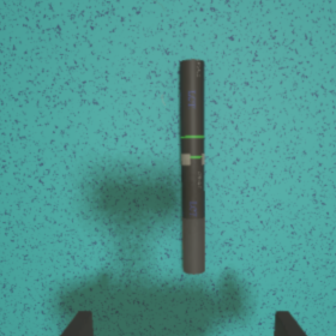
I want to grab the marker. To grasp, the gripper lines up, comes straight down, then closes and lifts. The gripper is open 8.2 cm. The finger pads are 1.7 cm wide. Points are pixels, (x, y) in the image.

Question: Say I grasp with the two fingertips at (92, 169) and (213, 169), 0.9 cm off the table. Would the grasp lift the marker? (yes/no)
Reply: yes
